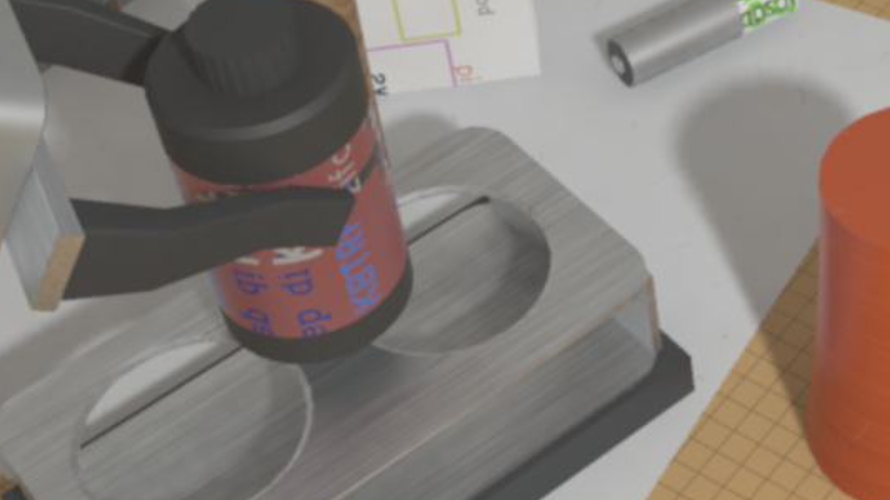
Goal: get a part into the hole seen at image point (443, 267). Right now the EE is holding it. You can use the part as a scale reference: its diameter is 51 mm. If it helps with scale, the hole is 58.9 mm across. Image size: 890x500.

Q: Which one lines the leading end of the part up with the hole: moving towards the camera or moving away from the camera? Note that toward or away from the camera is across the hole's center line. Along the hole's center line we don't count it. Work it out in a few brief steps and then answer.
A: Bottom at (319, 293), hole at (443, 267)
Gap along the axis ≈ 9.9 mm
Pushed straight in, it lands at (326, 317)
Its miss has a component of 17.5 px towards the camera
Scale that way ≈ 2.72 px/mm
Offset = 17.5 / 2.72 = 6.4 mm
Answer: Away
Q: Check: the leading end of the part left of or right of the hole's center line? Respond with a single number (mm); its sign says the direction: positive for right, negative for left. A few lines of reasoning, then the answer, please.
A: Bottom at (319, 293), hole at (443, 267)
Gap along the axis ≈ 9.9 mm
Pushed straight in, it lands at (326, 317)
Its miss has a component of 126.1 px left
Scale that way ≈ 3.74 px/mm
Offset = 126.1 / 3.74 = 33.7 mm
Answer: -33.7
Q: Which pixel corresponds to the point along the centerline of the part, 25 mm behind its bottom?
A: (300, 230)
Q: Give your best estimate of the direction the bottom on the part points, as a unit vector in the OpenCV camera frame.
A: [0.06, 0.72, 0.69]
